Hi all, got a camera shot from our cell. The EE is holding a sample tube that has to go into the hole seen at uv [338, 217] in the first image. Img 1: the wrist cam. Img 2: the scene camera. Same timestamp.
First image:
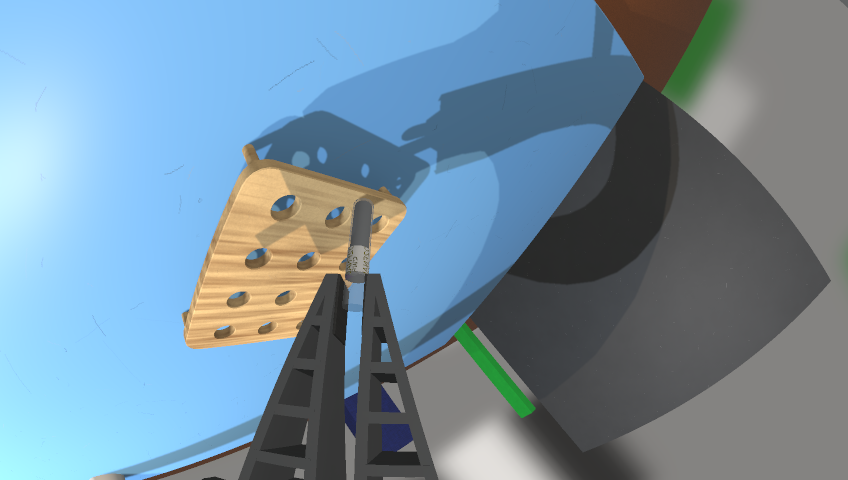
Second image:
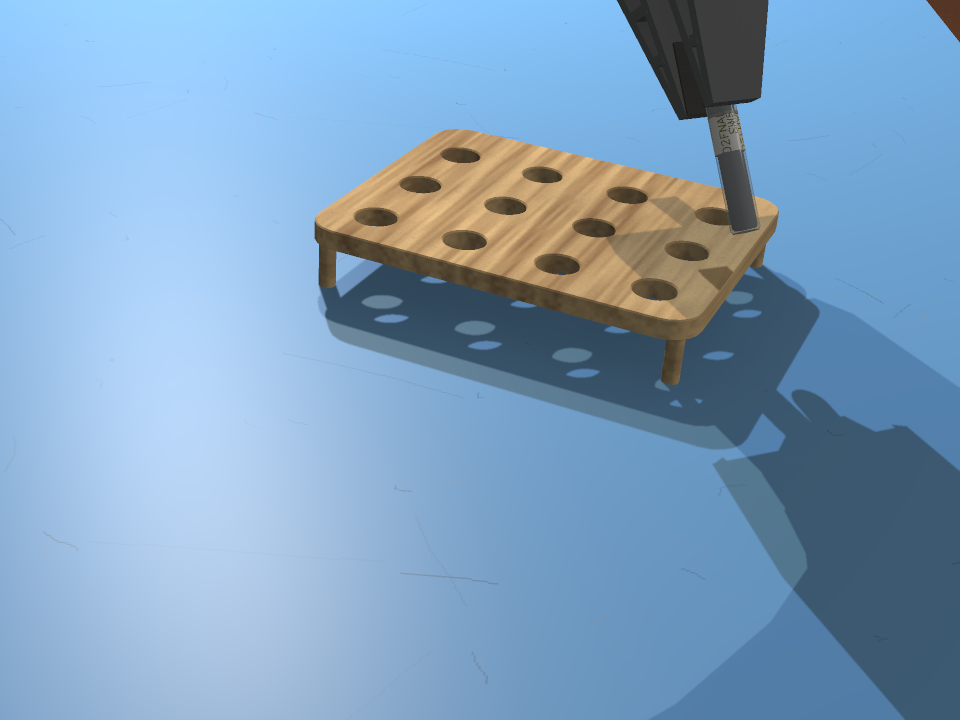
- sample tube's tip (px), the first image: [363, 203]
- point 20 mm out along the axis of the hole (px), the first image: [359, 248]
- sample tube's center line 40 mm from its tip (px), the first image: [355, 294]
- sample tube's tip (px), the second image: [745, 231]
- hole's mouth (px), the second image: [687, 250]
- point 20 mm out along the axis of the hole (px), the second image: [697, 185]
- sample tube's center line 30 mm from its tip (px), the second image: [725, 127]
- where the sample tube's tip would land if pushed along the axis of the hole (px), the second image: [741, 261]
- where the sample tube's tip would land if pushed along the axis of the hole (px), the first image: [353, 190]
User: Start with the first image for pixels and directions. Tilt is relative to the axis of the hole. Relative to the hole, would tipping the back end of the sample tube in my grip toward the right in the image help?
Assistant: Yes
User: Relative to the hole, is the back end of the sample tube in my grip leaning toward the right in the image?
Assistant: No
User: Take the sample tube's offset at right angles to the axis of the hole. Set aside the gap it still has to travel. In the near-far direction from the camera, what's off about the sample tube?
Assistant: It's too near the camera.
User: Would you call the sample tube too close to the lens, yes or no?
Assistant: Yes
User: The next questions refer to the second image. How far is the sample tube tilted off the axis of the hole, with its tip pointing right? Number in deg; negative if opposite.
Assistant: +20
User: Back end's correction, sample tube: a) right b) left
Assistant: a
